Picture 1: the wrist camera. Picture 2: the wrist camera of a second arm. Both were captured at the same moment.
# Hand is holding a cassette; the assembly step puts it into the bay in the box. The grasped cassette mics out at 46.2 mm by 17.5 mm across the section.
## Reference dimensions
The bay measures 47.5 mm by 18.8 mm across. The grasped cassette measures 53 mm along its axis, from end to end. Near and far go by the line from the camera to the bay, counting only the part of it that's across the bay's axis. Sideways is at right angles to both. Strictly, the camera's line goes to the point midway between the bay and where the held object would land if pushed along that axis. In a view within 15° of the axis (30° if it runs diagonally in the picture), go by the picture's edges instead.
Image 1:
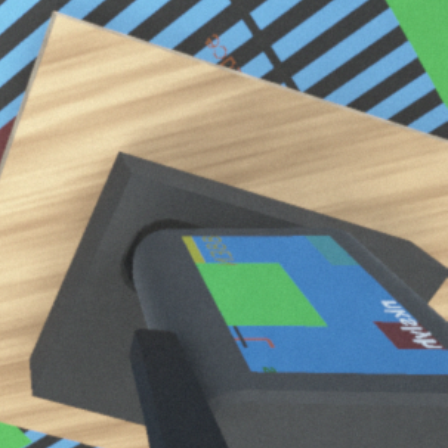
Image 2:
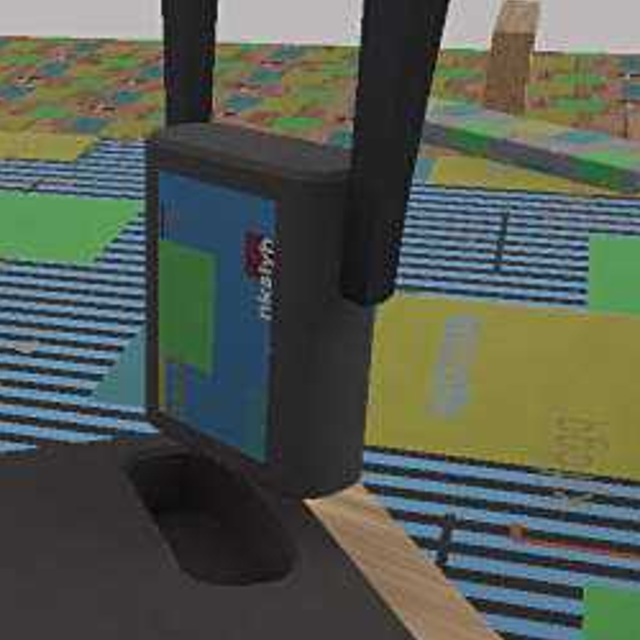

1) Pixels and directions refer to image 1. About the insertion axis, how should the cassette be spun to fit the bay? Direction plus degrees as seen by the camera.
CW 20°
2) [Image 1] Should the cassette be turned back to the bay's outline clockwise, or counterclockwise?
clockwise
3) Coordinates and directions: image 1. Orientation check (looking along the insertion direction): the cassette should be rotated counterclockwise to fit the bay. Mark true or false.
False
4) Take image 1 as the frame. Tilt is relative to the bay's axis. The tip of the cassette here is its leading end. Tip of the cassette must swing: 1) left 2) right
1
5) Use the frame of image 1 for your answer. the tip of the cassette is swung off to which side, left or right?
right
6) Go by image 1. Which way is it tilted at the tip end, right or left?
right
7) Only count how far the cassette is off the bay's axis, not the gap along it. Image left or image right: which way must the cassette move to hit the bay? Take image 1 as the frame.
Image left
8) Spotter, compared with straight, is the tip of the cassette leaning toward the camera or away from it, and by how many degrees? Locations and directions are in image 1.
Away from the camera, 2°
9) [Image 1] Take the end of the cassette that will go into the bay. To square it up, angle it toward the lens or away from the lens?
Toward the lens
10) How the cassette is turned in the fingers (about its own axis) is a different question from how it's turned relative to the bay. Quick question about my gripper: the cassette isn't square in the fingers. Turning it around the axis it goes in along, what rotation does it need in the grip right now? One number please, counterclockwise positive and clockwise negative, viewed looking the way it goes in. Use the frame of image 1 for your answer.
-8°
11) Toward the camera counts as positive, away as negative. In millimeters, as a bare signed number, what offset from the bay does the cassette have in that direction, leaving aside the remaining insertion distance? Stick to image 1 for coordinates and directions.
7.8
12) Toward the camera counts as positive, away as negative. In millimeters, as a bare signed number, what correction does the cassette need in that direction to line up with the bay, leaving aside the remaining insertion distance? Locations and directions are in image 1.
-7.8
